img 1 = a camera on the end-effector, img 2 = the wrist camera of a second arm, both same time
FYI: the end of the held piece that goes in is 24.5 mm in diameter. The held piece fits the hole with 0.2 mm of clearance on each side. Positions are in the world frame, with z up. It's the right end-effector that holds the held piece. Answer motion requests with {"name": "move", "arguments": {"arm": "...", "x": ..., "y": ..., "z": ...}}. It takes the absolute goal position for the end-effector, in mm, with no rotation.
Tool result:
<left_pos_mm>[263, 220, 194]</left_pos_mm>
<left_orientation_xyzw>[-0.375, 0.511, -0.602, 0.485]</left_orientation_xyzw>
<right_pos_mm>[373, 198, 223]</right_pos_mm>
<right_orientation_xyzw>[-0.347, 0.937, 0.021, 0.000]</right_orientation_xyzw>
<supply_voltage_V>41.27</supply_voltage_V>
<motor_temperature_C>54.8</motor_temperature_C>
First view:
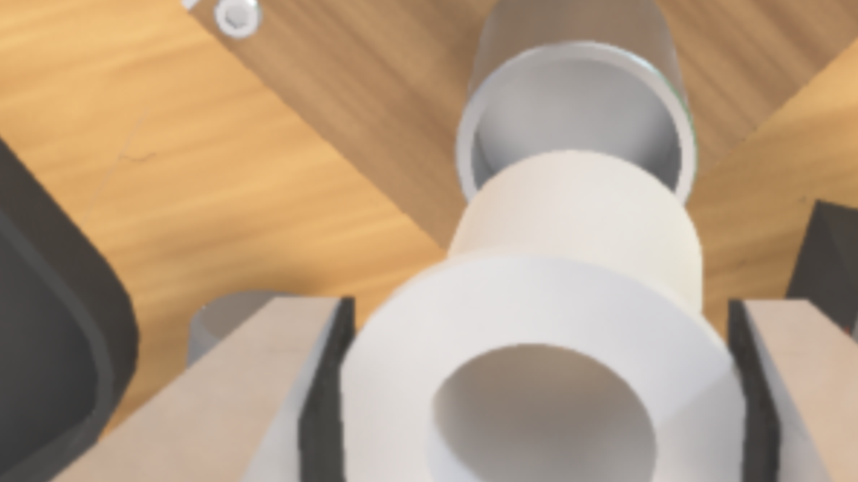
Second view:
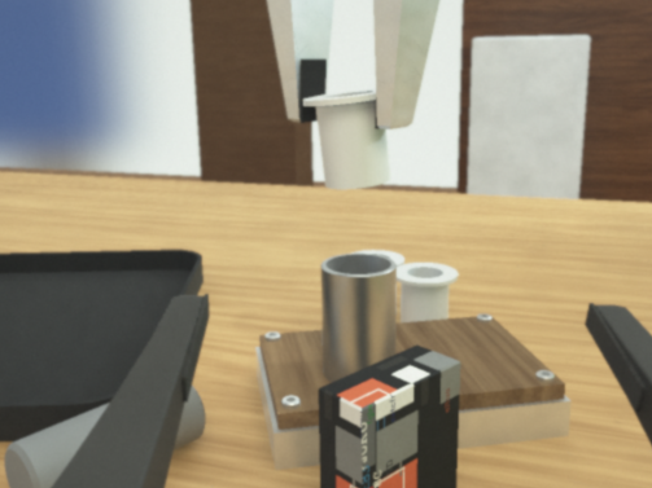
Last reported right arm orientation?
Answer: [-0.347, 0.937, 0.021, 0.000]

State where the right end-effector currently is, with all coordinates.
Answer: [373, 198, 223]

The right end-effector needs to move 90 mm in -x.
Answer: {"name": "move", "arguments": {"arm": "right", "x": 283, "y": 198, "z": 223}}
